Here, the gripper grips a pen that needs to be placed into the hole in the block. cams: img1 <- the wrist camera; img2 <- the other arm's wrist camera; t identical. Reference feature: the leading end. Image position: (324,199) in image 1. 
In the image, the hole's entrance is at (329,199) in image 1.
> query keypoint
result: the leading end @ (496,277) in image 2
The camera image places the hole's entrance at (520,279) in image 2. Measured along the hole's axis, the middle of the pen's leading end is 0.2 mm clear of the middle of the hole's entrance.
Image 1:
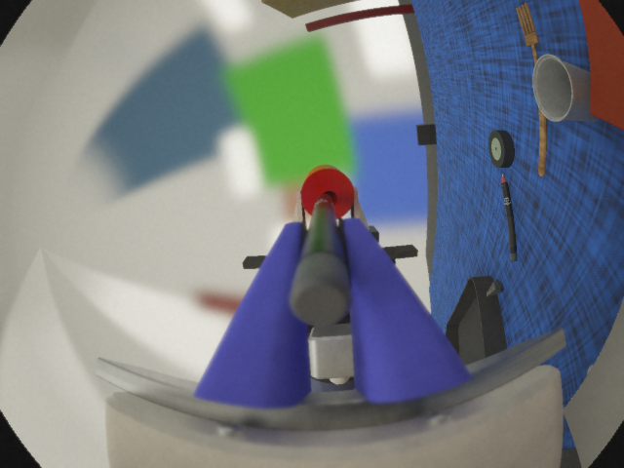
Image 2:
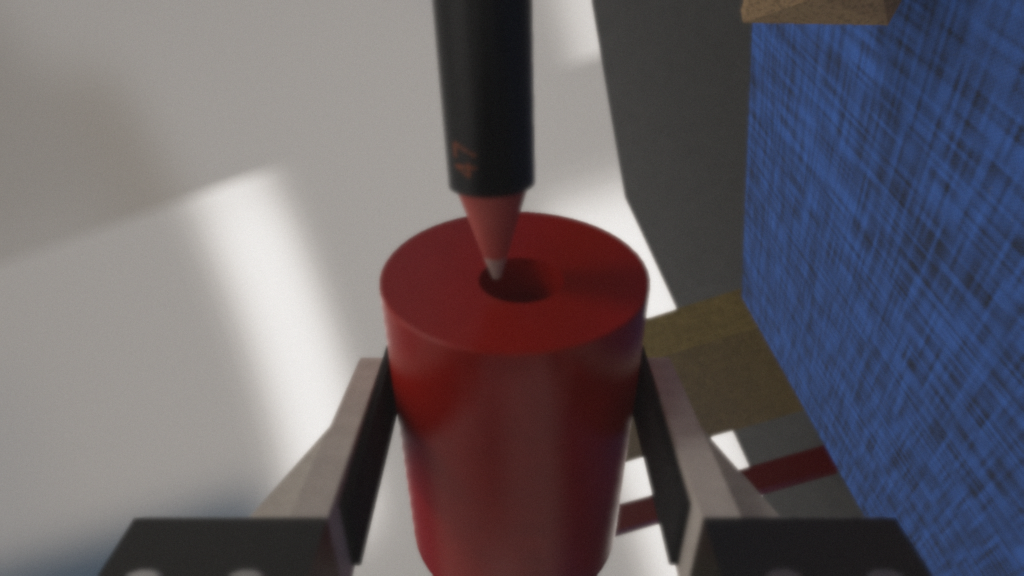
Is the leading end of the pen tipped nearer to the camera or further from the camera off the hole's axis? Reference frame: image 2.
Nearer
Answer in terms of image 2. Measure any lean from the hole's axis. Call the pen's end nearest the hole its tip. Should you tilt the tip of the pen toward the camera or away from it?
away
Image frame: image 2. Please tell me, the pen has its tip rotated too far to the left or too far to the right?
Too far to the right.
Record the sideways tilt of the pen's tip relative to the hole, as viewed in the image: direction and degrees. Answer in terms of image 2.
Right, 2°
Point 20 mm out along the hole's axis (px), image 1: (331,207)
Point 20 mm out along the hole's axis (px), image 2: (521,108)
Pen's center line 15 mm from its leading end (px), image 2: (490,151)
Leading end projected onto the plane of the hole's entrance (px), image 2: (496,278)
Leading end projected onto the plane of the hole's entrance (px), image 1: (324,199)
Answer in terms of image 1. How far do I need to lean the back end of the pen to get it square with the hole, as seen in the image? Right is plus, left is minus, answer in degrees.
2°
